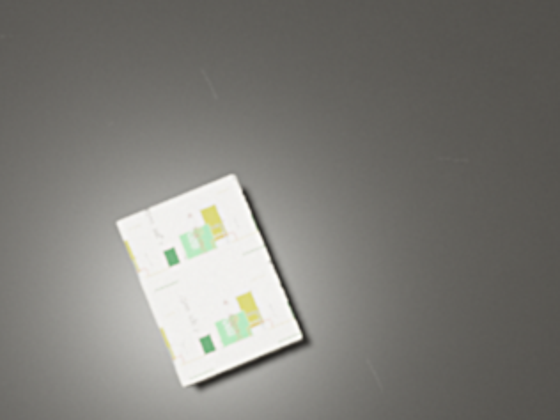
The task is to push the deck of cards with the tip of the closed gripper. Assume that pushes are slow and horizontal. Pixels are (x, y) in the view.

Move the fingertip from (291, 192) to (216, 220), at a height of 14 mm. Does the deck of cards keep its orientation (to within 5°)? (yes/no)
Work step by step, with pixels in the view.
In the view, it goes mostly left.
The center of mass is at (212, 282).
The push's line passes above the center of mass.
Pushing left, above the center of mass, turns it counterclockwise.
Answer: no
